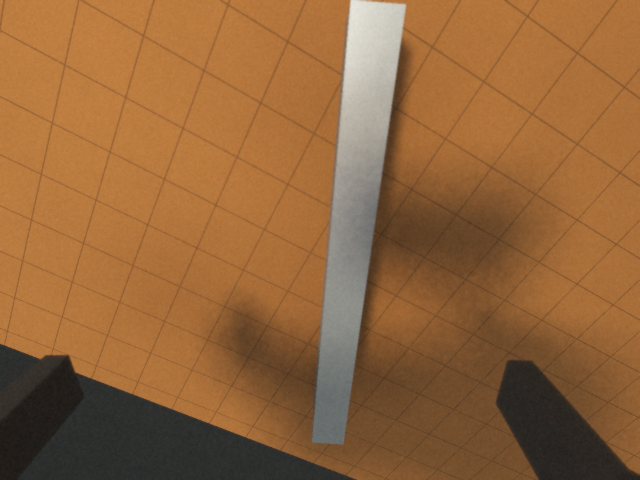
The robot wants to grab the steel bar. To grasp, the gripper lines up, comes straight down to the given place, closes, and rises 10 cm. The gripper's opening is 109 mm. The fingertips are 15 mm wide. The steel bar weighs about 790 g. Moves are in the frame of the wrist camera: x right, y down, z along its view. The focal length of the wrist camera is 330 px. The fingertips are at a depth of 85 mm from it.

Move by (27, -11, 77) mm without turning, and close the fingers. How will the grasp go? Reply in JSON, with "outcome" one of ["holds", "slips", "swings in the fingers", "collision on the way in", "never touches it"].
{"outcome": "holds"}
